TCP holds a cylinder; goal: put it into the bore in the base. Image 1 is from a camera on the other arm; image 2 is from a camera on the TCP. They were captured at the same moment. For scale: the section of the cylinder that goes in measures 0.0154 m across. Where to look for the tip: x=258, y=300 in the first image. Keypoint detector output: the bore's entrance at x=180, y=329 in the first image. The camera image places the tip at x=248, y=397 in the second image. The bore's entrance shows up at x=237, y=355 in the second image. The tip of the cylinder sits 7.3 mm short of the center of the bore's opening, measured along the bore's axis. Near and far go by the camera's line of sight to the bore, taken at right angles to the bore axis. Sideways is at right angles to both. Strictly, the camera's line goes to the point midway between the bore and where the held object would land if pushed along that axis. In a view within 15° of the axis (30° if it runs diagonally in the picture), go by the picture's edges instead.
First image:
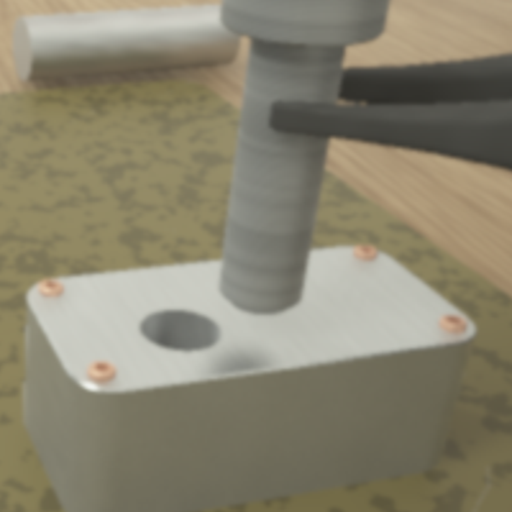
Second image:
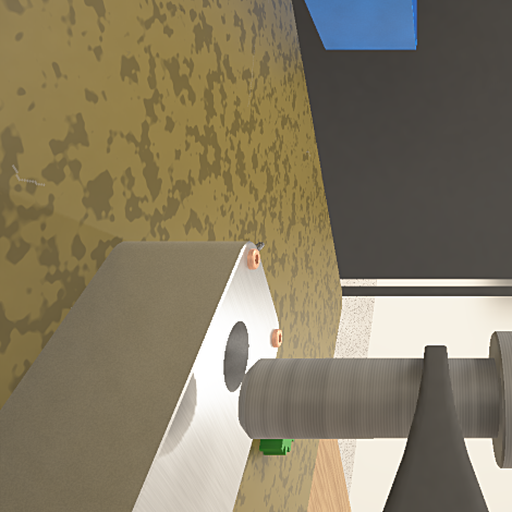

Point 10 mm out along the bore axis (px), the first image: x=185, y=283
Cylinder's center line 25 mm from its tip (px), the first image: x=277, y=175
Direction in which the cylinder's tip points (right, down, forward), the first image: [-0.02, 0.86, 0.51]
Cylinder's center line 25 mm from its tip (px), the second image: x=369, y=397
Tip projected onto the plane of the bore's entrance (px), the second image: x=212, y=397
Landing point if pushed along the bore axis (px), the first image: x=253, y=333
